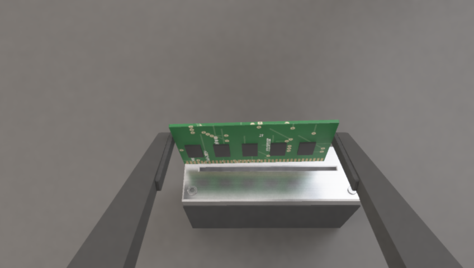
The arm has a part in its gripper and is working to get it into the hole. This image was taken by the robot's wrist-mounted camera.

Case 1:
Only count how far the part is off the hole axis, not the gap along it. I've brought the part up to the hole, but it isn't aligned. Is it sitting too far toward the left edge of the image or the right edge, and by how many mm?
The left edge, 8 mm

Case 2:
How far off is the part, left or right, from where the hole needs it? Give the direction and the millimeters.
8 mm left

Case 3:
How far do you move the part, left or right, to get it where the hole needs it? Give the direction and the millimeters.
8 mm right

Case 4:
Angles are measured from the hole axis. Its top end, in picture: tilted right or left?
left

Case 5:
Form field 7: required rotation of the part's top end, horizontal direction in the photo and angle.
Right, 2°
